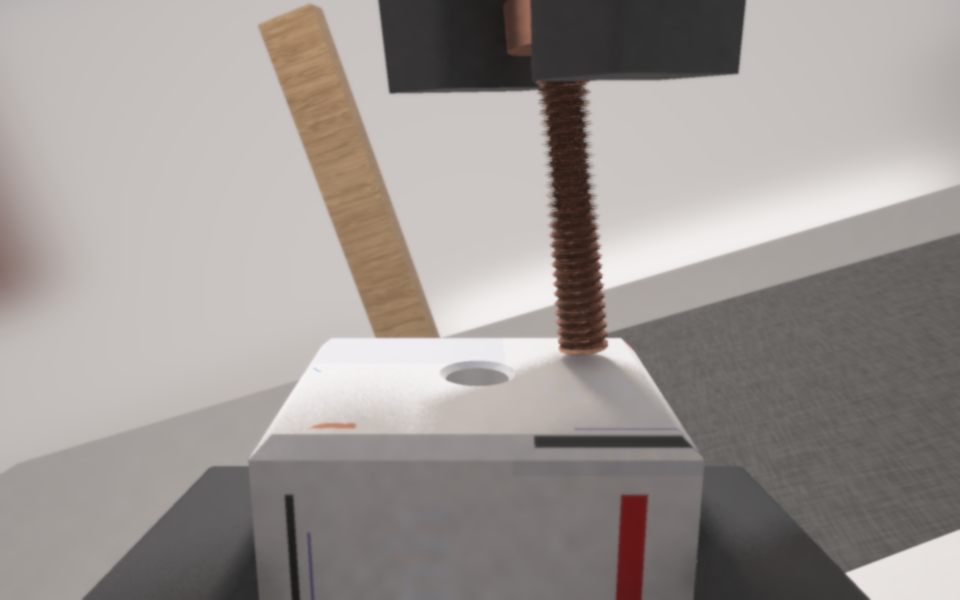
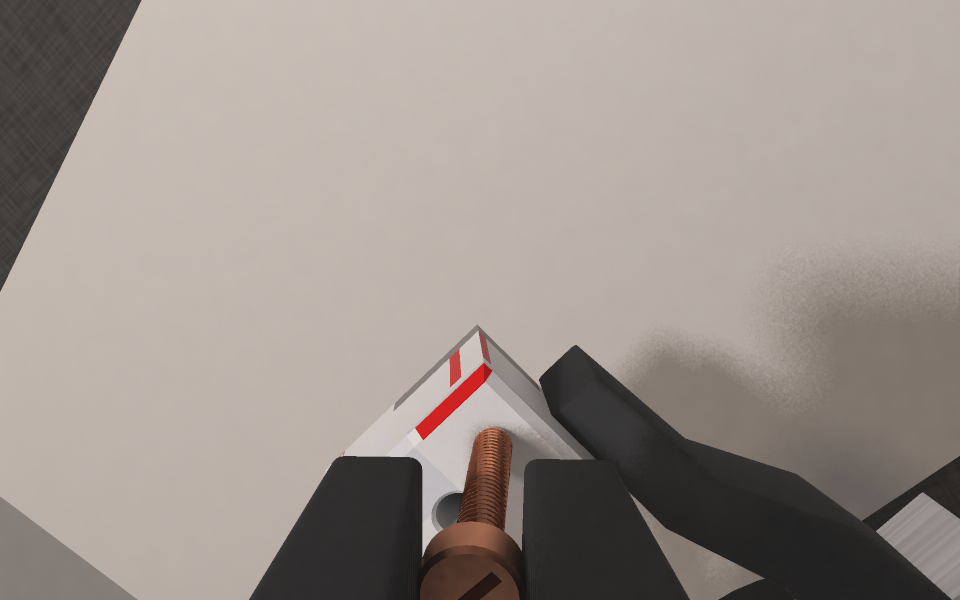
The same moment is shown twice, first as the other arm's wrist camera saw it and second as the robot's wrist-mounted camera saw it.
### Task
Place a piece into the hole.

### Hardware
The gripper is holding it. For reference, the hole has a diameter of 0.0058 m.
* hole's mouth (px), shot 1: (477, 372)
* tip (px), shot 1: (583, 348)
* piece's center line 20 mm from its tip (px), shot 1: (567, 137)
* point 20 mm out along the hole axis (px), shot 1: (477, 149)
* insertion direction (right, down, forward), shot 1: [0.00, 0.97, 0.25]
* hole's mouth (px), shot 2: (458, 515)
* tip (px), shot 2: (493, 444)
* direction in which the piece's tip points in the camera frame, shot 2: [0.08, -0.22, 0.97]
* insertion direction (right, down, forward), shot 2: [-0.04, -0.20, 0.98]
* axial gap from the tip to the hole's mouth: 0.9 mm
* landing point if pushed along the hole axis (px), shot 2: (492, 442)
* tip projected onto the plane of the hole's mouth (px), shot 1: (583, 358)
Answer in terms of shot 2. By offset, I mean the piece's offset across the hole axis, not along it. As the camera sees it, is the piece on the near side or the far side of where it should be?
the near side
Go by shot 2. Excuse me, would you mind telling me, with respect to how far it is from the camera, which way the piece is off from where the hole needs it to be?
Too near the camera
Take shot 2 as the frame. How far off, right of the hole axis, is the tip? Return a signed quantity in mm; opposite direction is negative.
5.3
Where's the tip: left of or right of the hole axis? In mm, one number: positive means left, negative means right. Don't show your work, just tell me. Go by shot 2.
-5.3
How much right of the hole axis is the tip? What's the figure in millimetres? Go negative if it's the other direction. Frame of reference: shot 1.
9.9
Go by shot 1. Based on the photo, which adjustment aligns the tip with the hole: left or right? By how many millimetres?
left, 9.9 mm
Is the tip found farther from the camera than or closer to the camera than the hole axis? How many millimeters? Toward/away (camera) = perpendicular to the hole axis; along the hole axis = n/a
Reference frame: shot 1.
farther, 4.9 mm
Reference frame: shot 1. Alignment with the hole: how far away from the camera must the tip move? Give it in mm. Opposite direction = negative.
-4.9
